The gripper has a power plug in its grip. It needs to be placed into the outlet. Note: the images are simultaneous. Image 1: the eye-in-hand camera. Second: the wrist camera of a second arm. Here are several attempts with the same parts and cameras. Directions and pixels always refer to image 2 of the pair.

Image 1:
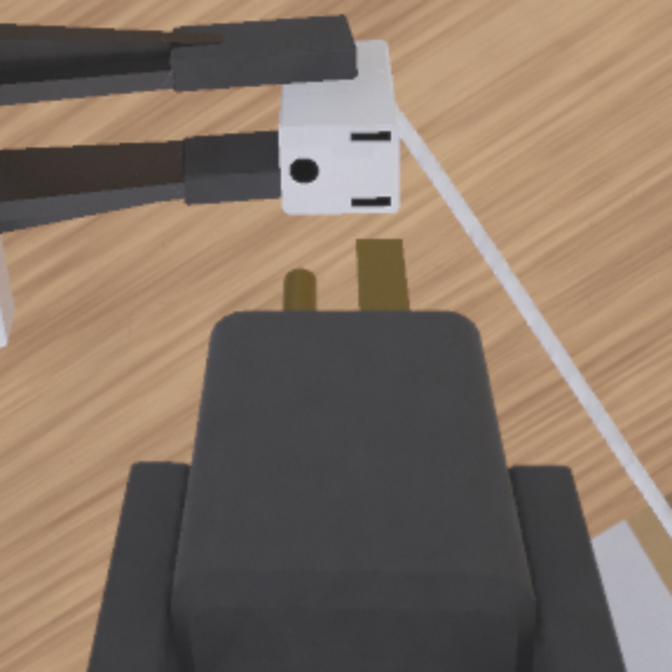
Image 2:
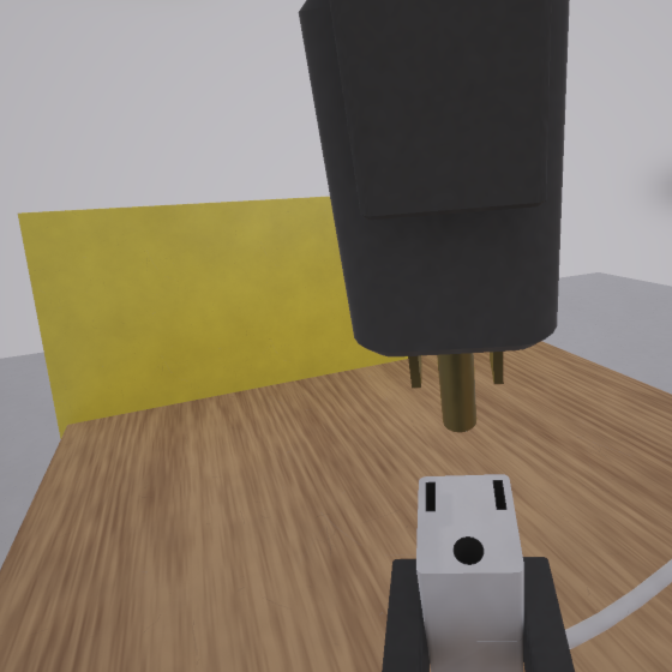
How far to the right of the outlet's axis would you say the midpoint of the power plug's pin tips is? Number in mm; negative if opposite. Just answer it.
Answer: 0
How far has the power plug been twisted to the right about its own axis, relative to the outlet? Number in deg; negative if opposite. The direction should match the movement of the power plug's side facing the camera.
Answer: 0

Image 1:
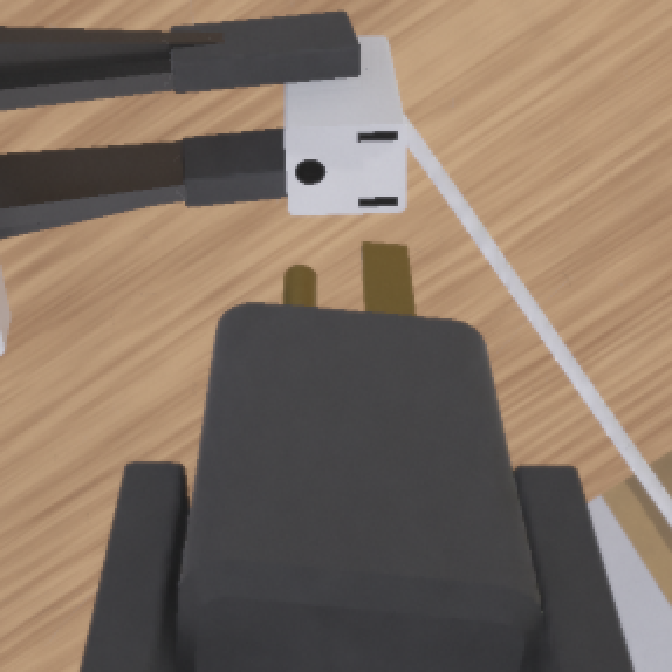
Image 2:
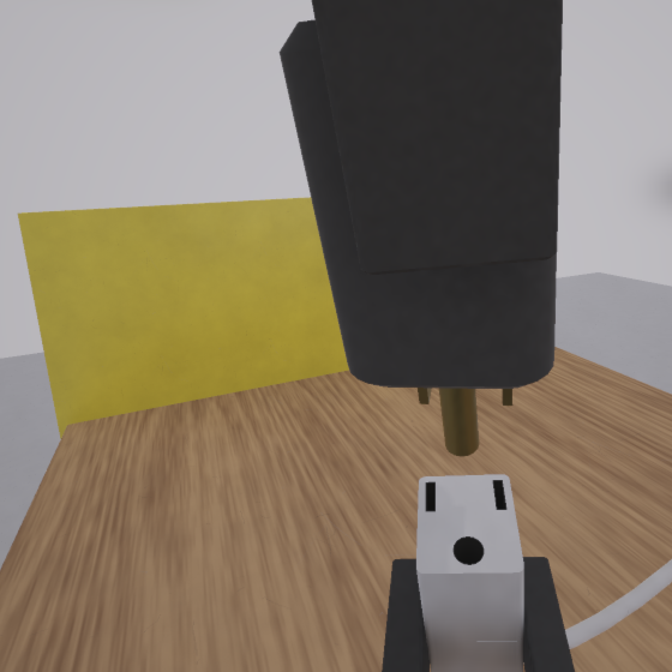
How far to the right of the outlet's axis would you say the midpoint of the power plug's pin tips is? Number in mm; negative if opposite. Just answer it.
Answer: 1
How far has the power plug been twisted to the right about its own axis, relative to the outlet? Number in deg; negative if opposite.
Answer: -7

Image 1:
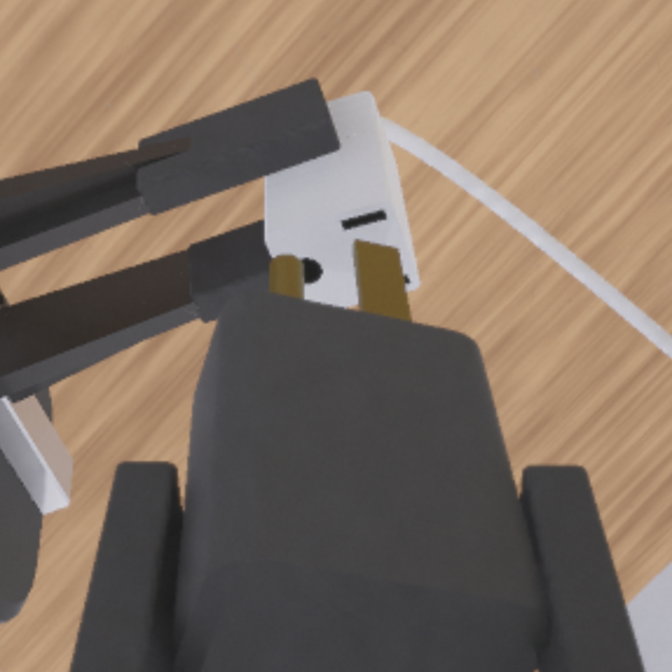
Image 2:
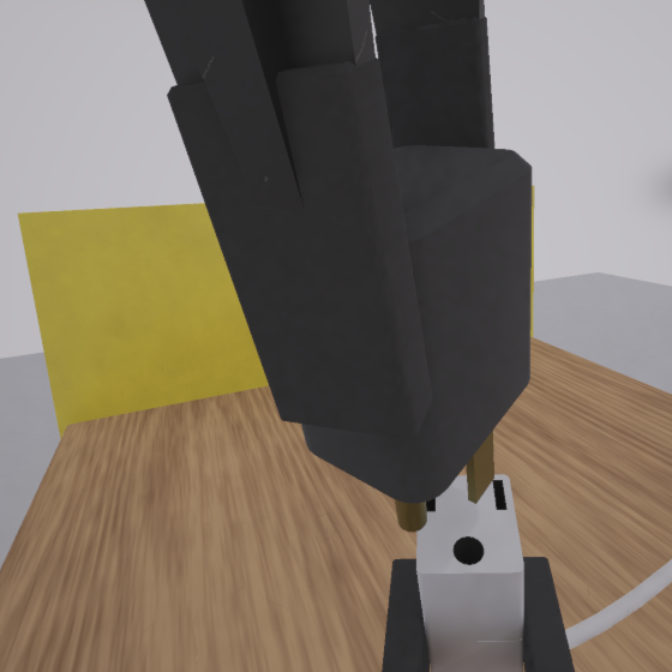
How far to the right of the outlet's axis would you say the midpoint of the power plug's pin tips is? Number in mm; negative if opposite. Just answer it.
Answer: -5
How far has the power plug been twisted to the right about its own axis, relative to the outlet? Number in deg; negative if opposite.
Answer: -34

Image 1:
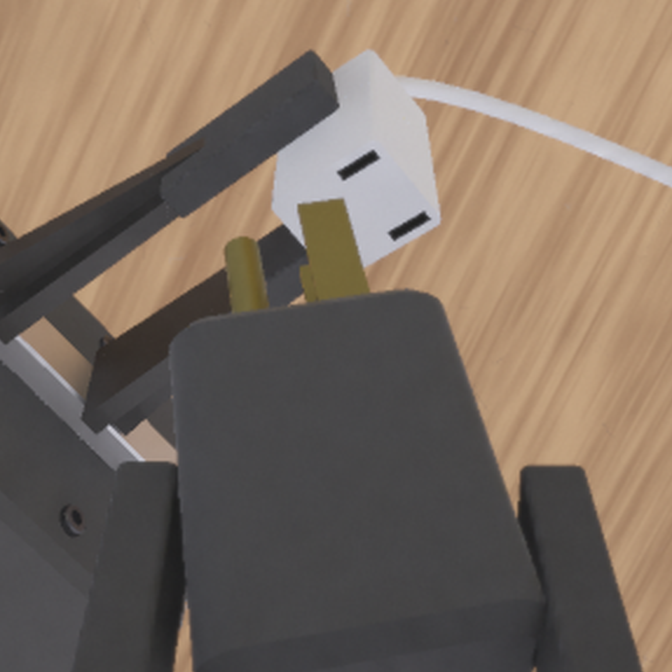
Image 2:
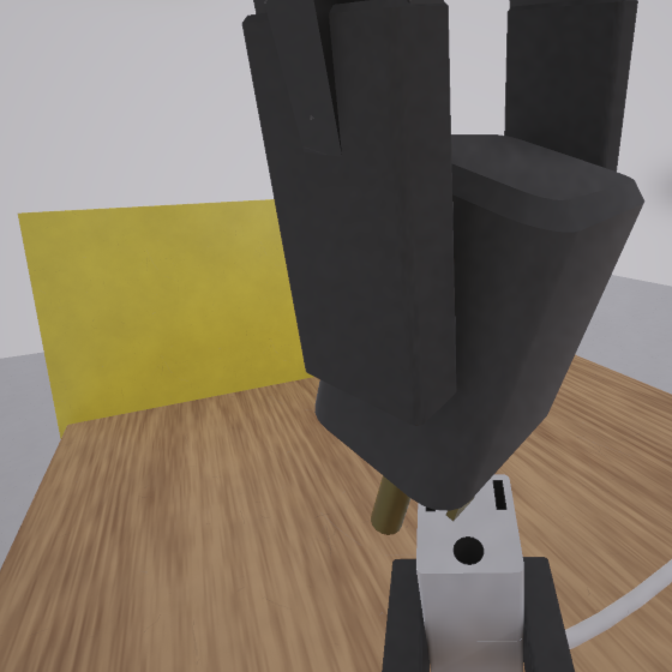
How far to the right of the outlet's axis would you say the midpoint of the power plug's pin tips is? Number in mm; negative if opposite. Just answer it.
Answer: -9
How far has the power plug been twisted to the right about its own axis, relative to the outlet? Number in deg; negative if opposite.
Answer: -35

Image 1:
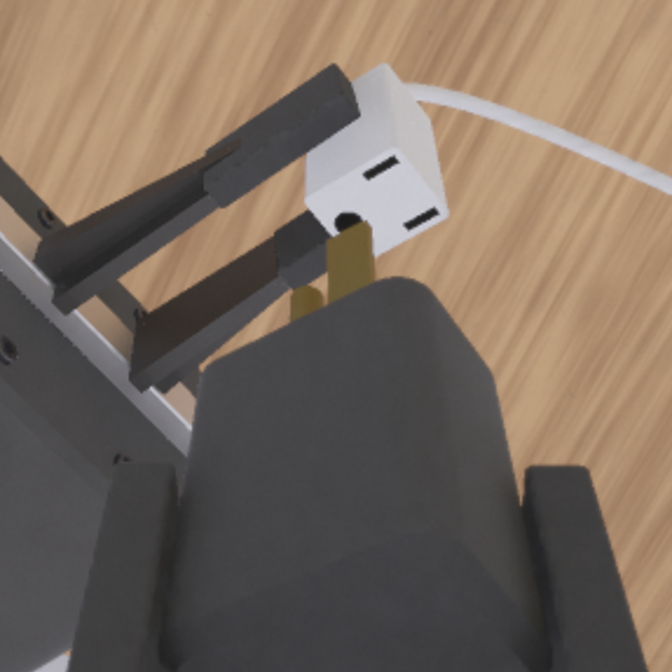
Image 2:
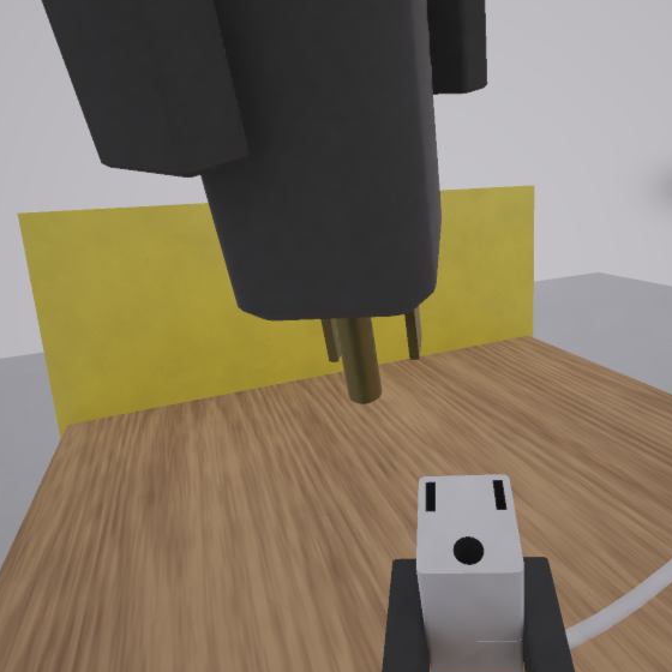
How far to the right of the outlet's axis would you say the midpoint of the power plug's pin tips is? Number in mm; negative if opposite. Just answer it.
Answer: -12
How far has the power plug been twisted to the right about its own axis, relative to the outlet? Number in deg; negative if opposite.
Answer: -2

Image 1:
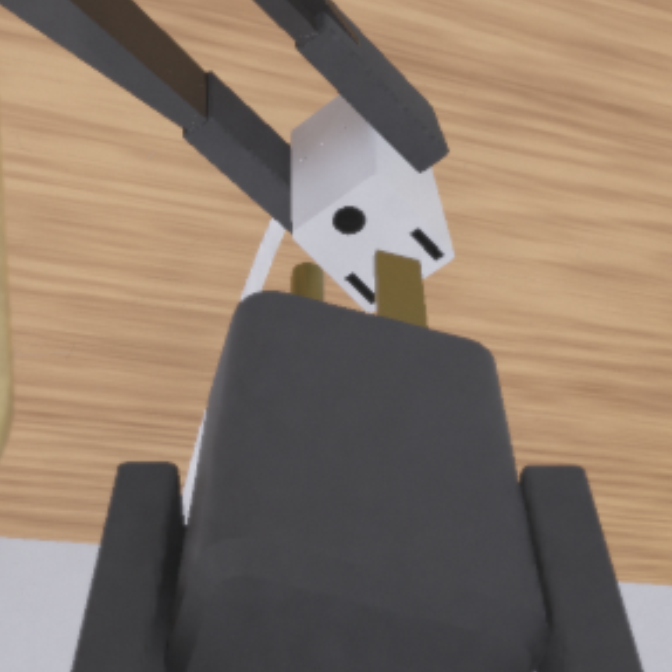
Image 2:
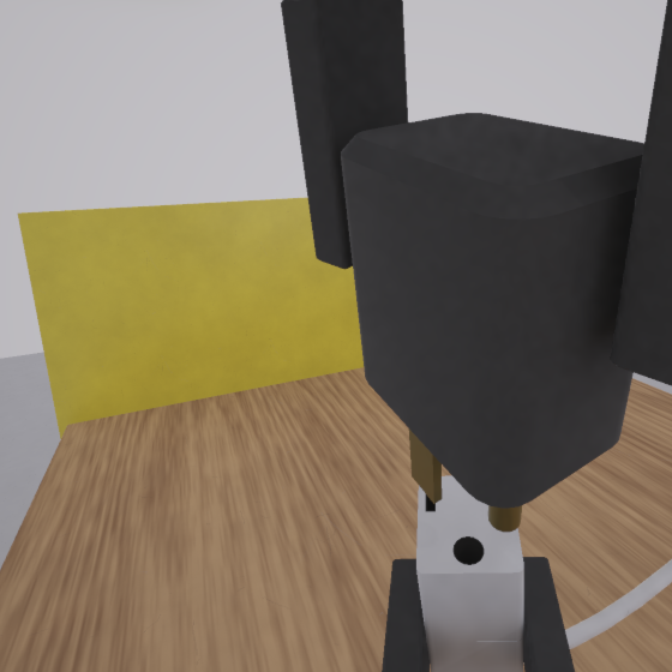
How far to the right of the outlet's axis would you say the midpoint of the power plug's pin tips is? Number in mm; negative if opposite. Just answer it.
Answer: 2
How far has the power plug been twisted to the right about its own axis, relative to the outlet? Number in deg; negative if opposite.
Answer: 35
